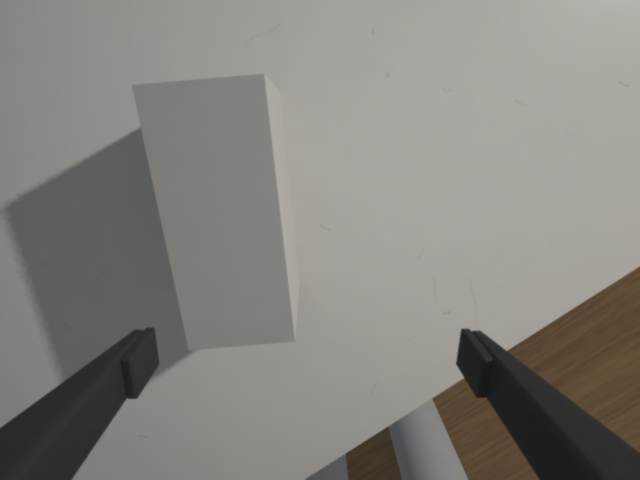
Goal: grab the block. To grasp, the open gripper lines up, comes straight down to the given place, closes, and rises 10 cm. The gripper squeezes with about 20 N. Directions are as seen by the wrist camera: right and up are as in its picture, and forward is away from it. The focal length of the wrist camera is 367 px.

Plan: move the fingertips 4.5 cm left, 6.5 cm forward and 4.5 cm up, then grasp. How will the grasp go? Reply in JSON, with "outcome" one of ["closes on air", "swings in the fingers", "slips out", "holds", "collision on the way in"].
{"outcome": "holds"}

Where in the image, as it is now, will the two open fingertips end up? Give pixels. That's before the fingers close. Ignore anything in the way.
(122, 205) and (306, 207)

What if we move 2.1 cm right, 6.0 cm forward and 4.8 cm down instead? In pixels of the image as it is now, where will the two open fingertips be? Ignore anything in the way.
(265, 417) and (453, 416)

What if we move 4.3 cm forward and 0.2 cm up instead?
(206, 309) and (416, 310)
